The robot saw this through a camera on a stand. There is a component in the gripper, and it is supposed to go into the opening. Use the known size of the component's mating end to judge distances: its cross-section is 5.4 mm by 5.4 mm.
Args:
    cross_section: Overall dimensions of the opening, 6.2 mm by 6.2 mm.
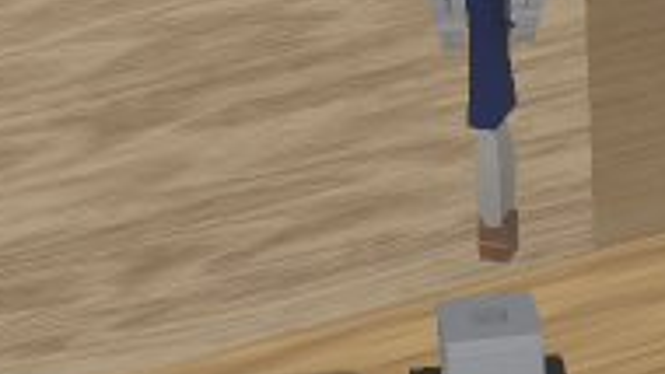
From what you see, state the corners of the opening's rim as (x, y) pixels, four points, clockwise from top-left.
(469, 309), (504, 306), (508, 322), (472, 325)
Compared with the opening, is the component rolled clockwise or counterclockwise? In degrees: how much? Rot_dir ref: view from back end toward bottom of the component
Can't tell exactly from this view: probably between 33° clockwise and 19° counterclockwise. A closer look or another angle would help.
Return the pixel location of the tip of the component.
(499, 255)
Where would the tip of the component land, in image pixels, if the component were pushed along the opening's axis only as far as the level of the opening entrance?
(502, 309)
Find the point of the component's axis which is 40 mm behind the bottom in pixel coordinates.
(488, 38)
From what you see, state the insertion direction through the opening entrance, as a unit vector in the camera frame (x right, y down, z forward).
[0.07, 0.87, 0.49]
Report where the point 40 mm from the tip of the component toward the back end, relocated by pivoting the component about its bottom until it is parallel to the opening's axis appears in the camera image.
(486, 33)
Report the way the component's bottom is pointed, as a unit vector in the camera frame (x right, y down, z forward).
[0.06, 0.84, 0.54]
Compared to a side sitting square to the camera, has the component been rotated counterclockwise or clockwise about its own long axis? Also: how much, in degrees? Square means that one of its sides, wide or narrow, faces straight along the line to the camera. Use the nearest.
Can't tell exactly from this view: probably between 57° clockwise and 5° clockwise. I'd look again from closer, or from another side.
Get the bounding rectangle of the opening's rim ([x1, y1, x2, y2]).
[469, 306, 508, 325]
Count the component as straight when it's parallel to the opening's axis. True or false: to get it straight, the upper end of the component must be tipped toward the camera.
False
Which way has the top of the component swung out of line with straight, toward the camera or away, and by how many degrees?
Toward the camera, 3°
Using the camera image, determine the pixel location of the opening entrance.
(488, 315)
